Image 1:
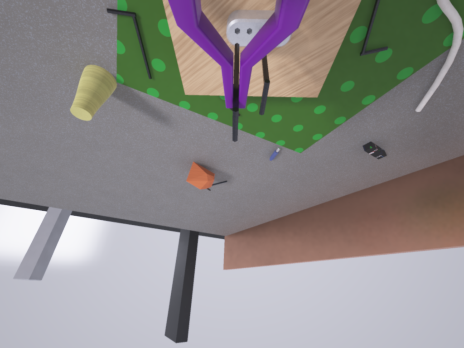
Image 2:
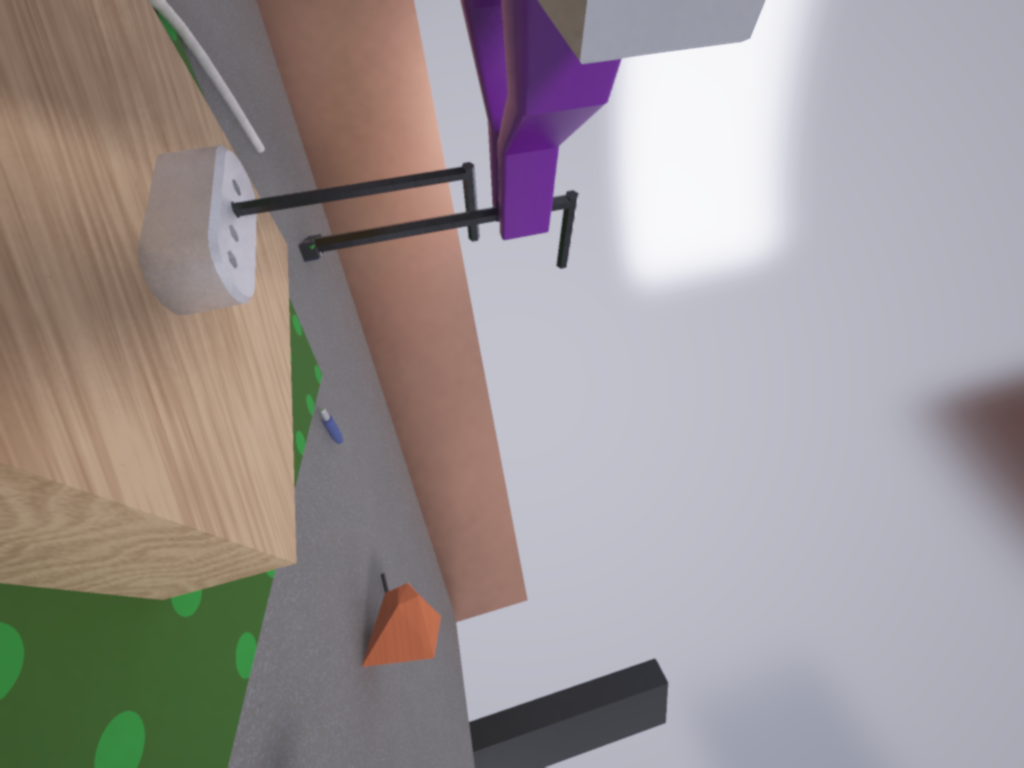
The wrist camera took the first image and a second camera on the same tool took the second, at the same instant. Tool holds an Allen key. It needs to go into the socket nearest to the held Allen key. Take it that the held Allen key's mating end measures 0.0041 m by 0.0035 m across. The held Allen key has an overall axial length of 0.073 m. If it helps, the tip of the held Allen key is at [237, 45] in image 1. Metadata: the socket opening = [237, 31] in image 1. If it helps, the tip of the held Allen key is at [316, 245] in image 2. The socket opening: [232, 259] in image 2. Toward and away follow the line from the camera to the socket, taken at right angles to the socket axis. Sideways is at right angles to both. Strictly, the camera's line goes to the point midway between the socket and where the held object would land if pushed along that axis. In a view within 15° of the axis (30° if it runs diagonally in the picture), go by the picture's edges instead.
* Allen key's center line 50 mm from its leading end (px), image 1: [236, 88]
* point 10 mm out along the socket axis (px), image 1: [237, 37]
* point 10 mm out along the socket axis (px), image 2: [273, 252]
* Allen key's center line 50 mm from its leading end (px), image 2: [501, 212]
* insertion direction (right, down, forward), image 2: [-0.96, 0.23, -0.14]
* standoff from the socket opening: 21 mm
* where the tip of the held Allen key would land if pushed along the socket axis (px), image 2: [232, 260]
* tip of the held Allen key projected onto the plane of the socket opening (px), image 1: [237, 31]
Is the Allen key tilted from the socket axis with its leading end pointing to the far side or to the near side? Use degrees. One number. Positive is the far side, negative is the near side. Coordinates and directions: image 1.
0
